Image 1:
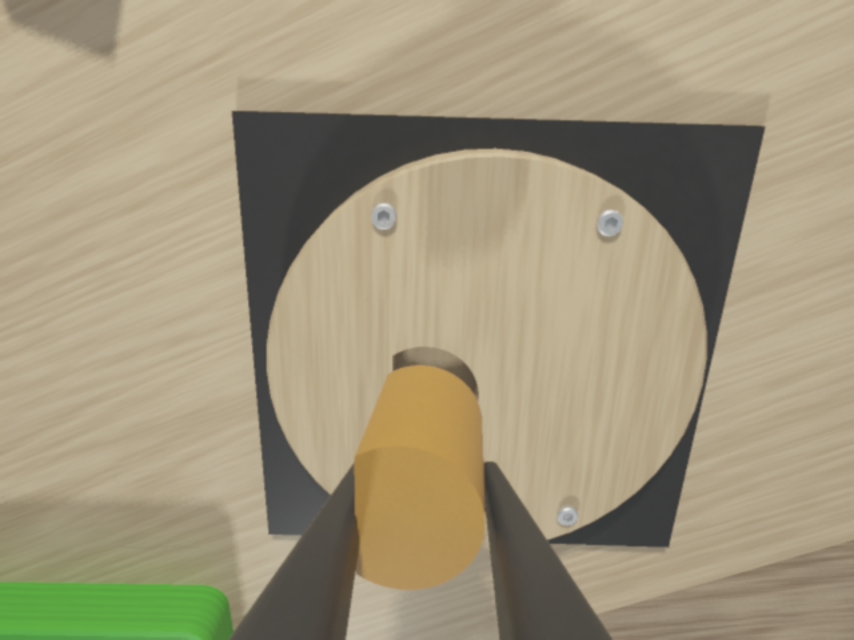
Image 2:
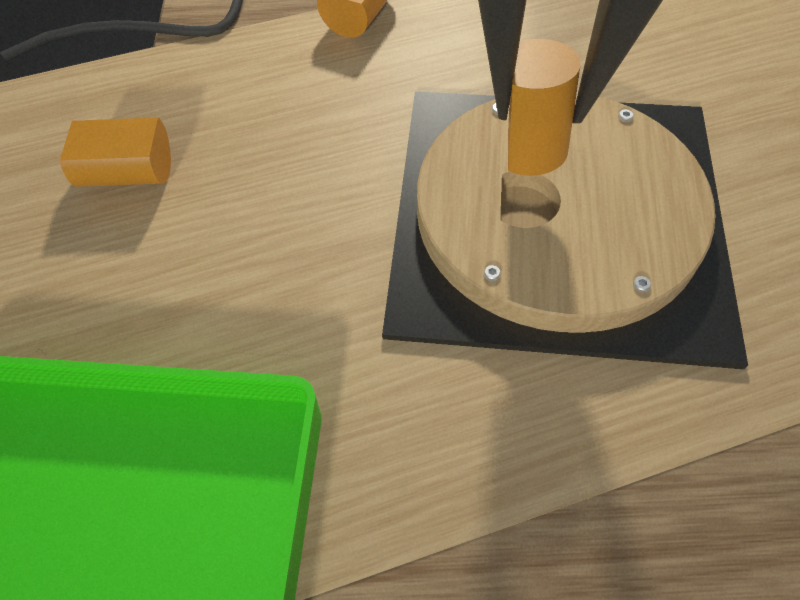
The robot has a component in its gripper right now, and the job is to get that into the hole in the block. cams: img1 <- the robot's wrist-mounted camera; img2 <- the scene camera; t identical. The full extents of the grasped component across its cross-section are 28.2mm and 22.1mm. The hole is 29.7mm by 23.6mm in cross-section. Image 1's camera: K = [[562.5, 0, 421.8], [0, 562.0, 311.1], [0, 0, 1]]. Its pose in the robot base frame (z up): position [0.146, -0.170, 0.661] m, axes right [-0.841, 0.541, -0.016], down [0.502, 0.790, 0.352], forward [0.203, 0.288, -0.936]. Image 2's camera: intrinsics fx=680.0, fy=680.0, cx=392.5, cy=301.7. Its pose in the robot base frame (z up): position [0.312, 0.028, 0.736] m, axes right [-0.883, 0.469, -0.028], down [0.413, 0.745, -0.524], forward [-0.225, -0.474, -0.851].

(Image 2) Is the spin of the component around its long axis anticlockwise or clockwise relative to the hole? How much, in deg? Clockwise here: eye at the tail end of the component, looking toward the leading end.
Anticlockwise, 1°
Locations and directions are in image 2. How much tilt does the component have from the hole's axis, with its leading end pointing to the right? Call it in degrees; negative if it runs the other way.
5
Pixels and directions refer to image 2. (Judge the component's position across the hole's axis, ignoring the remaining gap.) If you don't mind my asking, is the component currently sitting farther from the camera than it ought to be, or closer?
farther
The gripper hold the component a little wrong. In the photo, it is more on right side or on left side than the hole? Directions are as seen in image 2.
Left side
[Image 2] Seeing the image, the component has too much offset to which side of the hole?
The left
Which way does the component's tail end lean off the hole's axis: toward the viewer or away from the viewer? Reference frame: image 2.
Away
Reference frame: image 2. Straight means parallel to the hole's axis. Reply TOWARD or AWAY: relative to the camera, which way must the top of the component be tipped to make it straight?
TOWARD
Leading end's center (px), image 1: [421, 422]
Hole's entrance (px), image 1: [424, 396]
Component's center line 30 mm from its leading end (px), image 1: [406, 496]
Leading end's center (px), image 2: [529, 150]
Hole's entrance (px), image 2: [523, 198]
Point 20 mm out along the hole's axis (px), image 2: [530, 163]
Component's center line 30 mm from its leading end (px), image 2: [535, 81]
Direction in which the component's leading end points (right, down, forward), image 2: [0.09, 0.60, 0.79]
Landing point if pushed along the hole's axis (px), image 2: [522, 188]
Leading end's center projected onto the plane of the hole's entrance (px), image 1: [423, 379]
